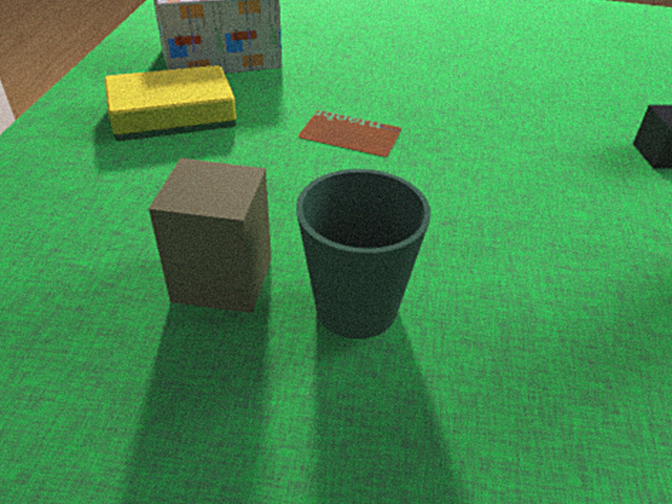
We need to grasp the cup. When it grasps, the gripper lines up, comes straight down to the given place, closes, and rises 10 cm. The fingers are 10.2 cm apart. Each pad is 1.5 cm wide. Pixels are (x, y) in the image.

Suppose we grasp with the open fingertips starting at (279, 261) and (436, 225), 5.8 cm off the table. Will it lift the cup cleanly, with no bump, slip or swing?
Yes
